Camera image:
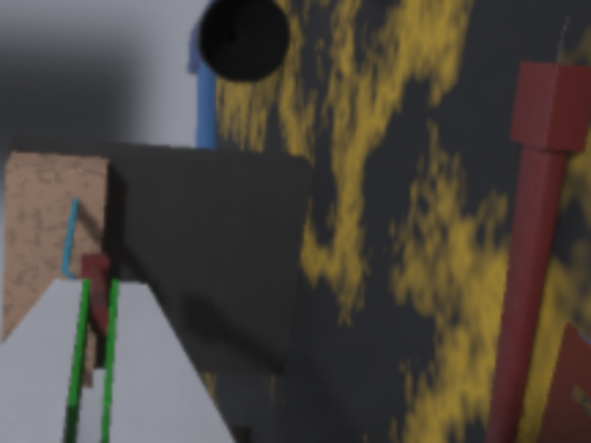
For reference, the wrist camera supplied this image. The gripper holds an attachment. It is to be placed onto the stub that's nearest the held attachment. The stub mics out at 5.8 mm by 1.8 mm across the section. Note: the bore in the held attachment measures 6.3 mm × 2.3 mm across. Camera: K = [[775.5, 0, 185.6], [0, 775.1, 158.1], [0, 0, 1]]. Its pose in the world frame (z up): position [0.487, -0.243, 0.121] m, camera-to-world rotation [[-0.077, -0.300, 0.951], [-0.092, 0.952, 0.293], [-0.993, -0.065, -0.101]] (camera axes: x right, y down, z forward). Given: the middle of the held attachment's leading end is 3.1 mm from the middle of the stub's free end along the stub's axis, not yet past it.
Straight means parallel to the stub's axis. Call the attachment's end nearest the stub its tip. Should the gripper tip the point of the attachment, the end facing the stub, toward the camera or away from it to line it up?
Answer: Toward the camera
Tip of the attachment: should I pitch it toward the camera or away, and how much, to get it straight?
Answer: Toward, 19°
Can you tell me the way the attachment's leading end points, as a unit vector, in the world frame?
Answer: [0.95, 0.32, 0.03]
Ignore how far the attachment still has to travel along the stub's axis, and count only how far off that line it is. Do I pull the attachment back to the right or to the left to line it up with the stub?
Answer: left
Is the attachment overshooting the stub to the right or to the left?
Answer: right
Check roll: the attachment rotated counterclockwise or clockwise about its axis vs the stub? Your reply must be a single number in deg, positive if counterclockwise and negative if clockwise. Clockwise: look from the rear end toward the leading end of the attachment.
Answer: 1
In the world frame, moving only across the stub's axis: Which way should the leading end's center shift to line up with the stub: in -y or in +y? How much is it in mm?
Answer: -y, 0.2 mm
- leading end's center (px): (93, 272)
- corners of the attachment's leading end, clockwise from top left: (81, 252), (107, 253), (105, 292), (79, 291)
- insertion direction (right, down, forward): [-0.08, -0.30, 0.95]
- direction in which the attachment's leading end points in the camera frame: [-0.14, 0.02, 0.99]
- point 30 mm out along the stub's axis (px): (56, 315)
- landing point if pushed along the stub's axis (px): (93, 267)
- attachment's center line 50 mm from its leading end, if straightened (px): (85, 367)
